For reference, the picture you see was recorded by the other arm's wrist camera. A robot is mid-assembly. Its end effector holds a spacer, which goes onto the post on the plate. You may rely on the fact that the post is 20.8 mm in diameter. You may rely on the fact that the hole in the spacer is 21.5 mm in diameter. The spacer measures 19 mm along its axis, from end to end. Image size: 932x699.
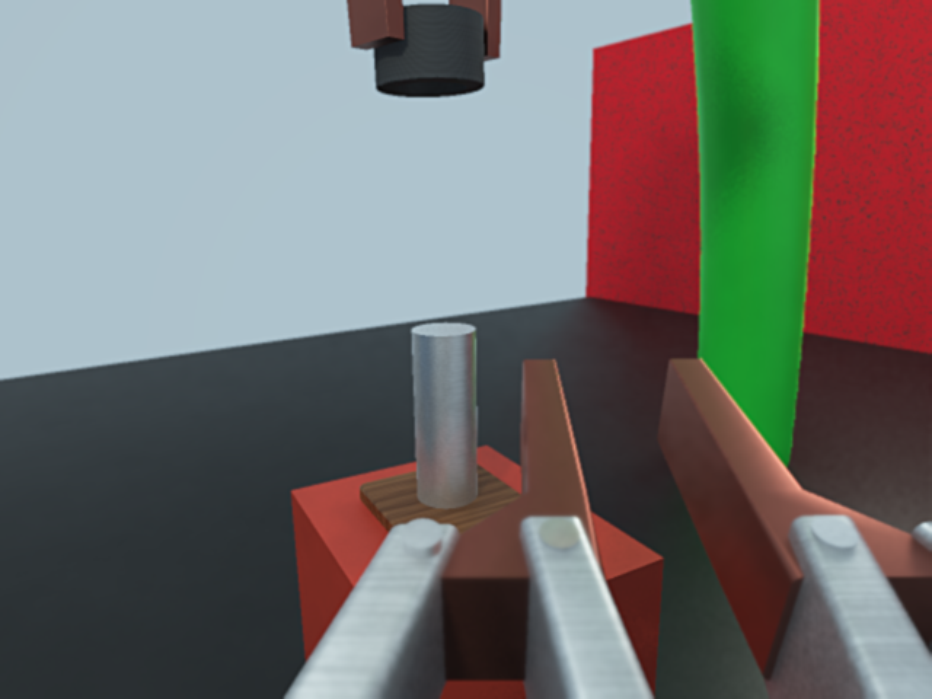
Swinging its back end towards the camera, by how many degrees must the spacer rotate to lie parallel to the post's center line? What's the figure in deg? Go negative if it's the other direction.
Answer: 1.2
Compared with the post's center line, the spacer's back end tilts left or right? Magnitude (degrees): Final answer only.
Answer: Left, 1.1°
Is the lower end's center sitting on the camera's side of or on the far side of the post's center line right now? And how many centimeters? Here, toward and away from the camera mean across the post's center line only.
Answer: Can't tell exactly from this view: probably between 0.80 cm to the camera's side and 0.20 cm to the far side. A closer look or another angle would help.
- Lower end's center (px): [430, 88]
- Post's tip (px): [443, 329]
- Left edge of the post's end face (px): [411, 329]
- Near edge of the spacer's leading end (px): [429, 78]
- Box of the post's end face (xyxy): [411, 322, 475, 336]
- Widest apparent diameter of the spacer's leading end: 109 px
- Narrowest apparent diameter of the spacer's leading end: 20 px
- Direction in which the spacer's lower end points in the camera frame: [0.03, 0.98, 0.22]
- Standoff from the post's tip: 7.33 cm
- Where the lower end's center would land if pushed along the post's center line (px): [436, 329]
